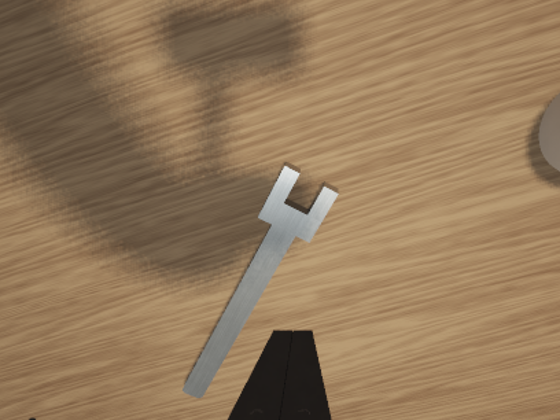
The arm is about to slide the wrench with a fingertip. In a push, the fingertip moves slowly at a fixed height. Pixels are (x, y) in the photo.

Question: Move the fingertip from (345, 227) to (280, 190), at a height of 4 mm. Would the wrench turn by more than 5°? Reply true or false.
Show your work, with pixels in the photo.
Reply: In the photo, it goes mostly left.
The center of mass is at (250, 287).
The push's line passes above the center of mass.
Pushing left, above the center of mass, turns it counterclockwise.
Answer: true
